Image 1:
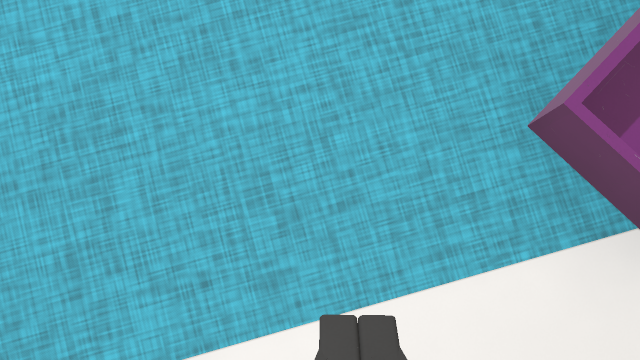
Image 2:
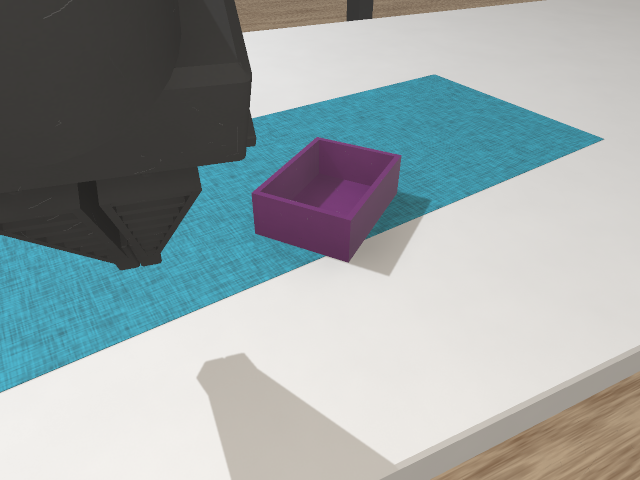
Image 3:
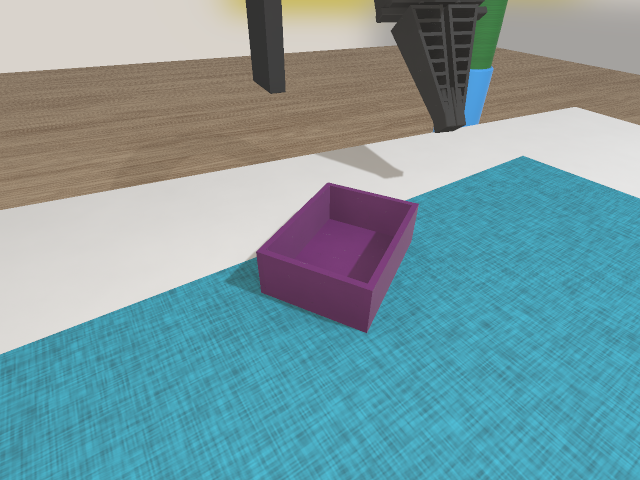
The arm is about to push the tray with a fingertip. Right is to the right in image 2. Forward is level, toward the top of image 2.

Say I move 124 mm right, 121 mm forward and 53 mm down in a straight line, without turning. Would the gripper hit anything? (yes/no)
yes
